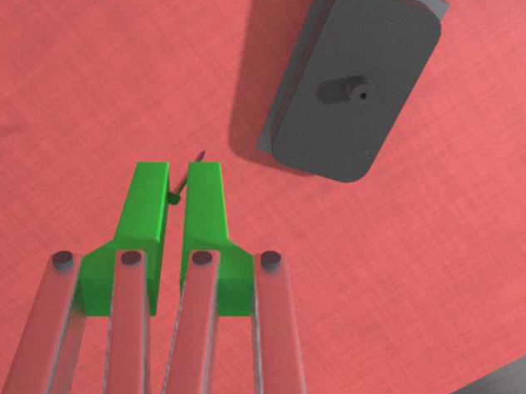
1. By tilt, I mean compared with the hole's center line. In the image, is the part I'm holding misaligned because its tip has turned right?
Yes
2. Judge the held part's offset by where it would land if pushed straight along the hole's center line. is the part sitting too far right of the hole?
no
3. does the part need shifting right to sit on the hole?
yes
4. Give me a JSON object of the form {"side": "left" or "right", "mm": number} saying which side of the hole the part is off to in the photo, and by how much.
{"side": "left", "mm": 52}
